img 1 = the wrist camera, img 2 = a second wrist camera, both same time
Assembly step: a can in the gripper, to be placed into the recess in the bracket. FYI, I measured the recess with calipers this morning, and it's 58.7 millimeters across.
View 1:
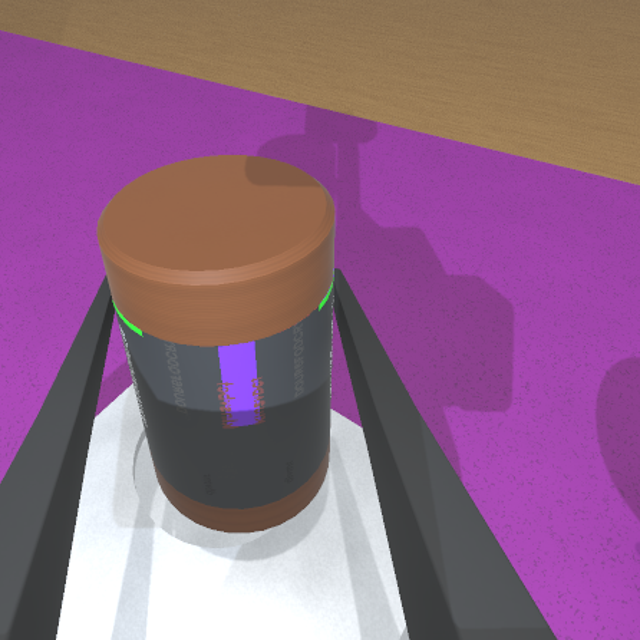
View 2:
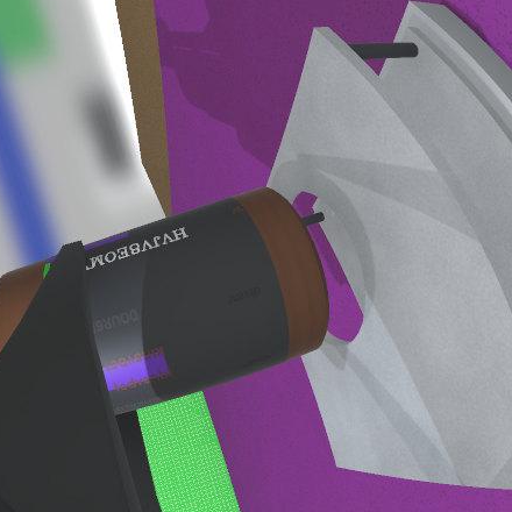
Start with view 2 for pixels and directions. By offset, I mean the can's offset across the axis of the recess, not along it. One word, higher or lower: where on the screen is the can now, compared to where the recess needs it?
higher

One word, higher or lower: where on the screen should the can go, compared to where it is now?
lower

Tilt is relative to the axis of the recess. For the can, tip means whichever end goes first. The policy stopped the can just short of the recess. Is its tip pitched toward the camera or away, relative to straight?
Its tip is pitched toward the camera.

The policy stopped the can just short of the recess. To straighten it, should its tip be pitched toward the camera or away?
Its tip should be pitched away from the camera.

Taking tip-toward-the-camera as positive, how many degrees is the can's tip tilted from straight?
6 degrees

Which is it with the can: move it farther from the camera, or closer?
Move it farther from the camera, 8.6 mm.

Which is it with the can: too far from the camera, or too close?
Too close to the camera, 8.6 mm.

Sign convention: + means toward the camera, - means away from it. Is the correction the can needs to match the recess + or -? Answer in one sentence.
The correction is -.
